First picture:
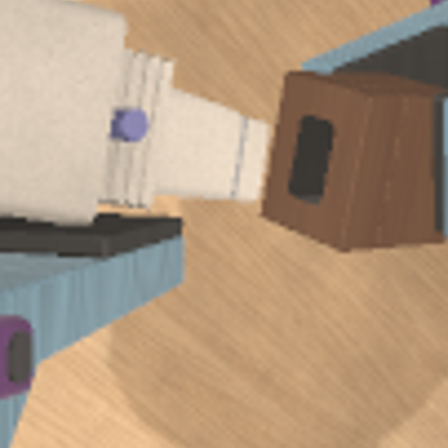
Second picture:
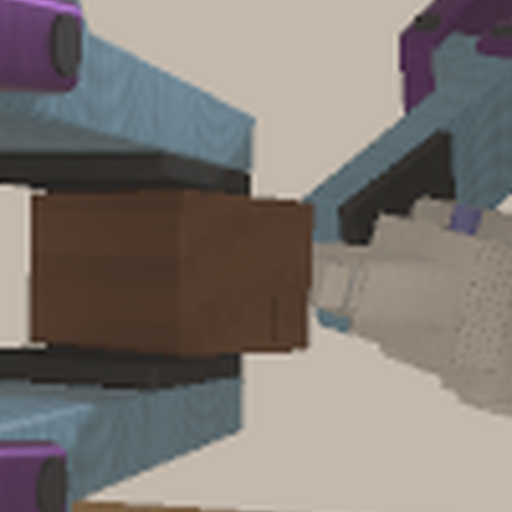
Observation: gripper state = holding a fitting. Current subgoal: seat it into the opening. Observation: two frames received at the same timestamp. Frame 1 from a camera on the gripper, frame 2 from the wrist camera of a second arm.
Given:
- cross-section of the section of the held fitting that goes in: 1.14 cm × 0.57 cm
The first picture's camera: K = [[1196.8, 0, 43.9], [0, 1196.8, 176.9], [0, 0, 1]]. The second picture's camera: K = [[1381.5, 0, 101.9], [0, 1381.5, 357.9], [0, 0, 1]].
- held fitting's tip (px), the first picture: (251,161)
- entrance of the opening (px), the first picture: (311,159)
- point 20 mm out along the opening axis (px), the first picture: (208,162)
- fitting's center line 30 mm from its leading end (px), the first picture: (78,123)
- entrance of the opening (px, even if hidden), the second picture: (235,274)
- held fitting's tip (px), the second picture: (293,275)
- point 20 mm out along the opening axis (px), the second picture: (327,277)
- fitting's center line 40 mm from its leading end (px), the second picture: (489,298)
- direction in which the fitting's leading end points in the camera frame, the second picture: [-0.80, -0.05, -0.60]
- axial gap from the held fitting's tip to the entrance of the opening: 12.2 mm
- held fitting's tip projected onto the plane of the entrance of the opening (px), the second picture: (235,273)
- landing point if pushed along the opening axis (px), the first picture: (312,160)

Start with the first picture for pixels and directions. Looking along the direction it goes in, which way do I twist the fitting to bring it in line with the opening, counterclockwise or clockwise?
Twist it 13° clockwise.

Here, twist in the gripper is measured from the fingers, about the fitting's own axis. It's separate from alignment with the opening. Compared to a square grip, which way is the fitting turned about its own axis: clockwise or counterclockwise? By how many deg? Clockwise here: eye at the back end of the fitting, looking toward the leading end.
0 degrees

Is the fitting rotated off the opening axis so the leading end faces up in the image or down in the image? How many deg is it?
down, 11 degrees
